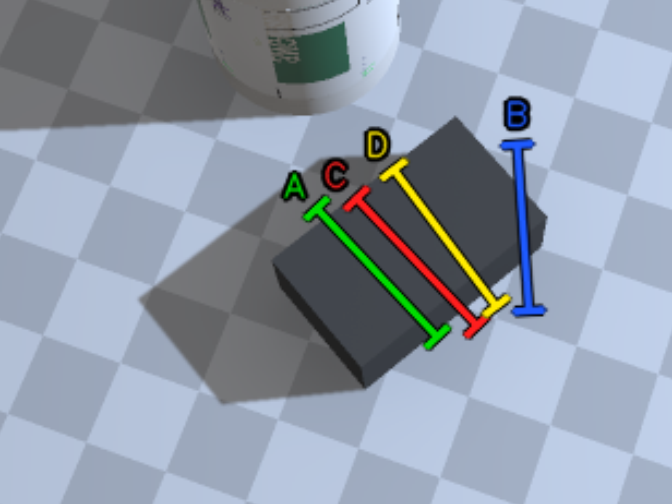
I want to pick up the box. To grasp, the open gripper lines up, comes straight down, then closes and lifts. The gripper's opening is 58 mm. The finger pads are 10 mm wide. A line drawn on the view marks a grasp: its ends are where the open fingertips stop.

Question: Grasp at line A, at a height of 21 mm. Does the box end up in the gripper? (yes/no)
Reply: yes
